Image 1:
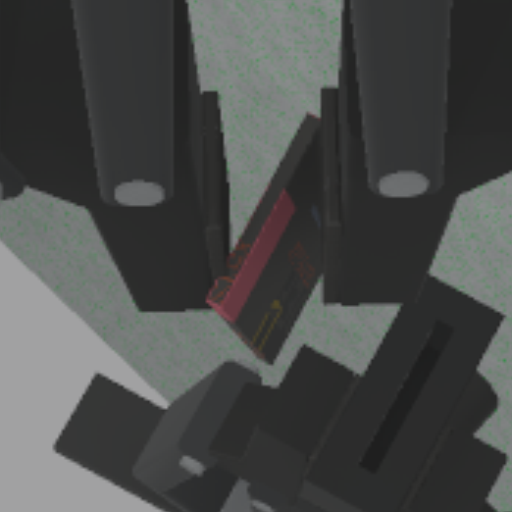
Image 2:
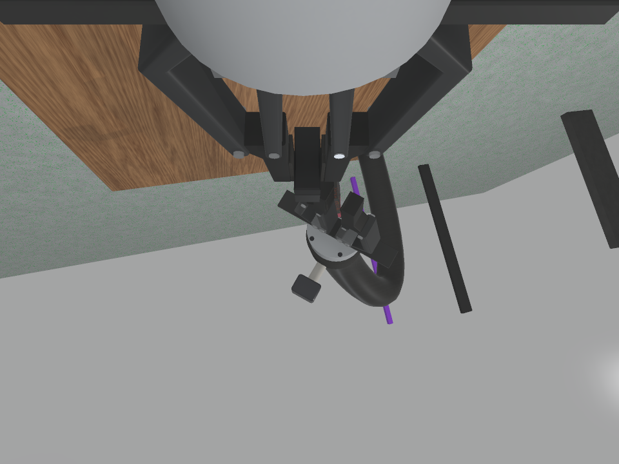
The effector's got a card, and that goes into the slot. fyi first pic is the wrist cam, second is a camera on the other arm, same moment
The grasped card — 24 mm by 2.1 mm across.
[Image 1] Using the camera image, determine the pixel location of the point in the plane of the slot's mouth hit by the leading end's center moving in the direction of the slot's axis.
(300,327)
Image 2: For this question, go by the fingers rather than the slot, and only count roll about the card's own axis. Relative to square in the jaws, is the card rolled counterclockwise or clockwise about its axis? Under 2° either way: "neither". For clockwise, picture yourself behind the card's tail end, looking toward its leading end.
Clockwise
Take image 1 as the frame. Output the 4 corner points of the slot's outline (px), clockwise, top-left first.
(437,318), (455,328), (375,474), (356,464)
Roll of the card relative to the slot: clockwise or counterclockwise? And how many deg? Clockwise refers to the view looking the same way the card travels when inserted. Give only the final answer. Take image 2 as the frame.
Clockwise, 1°
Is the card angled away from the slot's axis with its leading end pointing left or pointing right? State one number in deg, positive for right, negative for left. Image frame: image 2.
-10
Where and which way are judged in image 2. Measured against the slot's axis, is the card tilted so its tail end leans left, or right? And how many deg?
Right, 10°
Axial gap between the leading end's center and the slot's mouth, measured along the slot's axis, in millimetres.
20.0 mm
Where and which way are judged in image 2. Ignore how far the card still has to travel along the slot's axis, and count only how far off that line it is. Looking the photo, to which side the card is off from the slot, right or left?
Right
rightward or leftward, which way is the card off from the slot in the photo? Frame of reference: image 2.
rightward
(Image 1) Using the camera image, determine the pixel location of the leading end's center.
(308,283)
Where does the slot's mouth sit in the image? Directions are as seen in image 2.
(307,173)
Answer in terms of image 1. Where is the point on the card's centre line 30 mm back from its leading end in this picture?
(267,215)
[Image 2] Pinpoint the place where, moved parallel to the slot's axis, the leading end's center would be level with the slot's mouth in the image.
(337,171)
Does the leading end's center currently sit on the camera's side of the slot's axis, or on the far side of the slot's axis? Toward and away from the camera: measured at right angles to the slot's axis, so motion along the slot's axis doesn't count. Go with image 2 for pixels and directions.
Far side
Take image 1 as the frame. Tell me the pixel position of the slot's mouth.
(406,396)
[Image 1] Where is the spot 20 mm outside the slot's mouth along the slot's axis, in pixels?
(425,358)
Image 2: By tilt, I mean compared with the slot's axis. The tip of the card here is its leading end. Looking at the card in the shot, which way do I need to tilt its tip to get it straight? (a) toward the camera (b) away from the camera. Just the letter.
a
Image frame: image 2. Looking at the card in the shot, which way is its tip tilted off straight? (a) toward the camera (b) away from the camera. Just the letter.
b
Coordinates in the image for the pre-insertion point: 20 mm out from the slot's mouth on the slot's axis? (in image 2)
(307,184)
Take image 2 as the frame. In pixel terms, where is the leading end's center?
(335,182)
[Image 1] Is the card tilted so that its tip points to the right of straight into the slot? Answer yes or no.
yes
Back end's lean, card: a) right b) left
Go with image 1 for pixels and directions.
b
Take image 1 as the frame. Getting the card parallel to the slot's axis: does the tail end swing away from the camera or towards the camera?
Away
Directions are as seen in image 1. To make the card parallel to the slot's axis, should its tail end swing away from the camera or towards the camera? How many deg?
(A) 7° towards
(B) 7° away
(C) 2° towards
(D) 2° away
B
